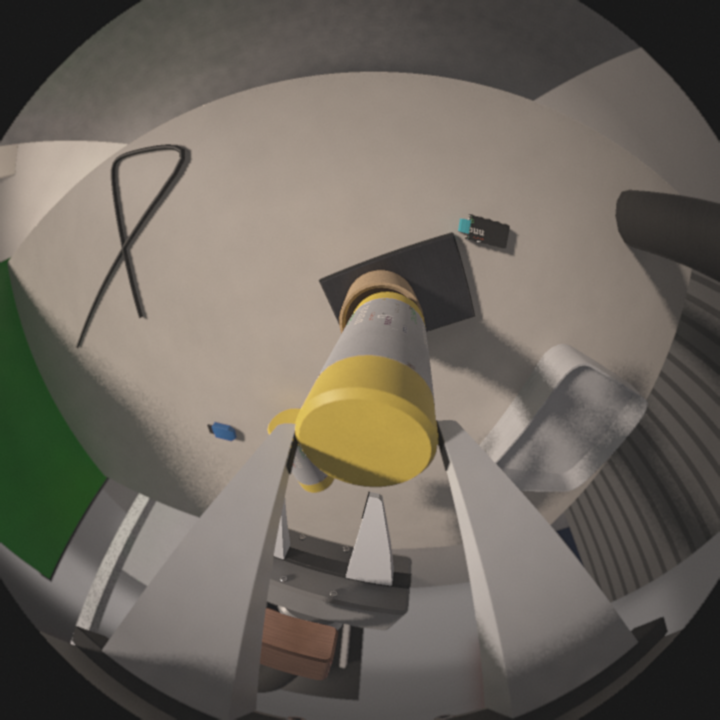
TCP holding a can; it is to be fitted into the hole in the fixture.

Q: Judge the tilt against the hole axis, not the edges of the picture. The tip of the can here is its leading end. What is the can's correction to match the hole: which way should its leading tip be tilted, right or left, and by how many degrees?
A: Left, 6 degrees

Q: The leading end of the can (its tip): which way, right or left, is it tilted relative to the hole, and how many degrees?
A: Right, 6°

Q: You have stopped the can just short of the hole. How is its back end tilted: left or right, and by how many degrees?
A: Left, 6°

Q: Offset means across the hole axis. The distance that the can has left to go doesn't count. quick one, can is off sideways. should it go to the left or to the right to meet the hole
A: to the left
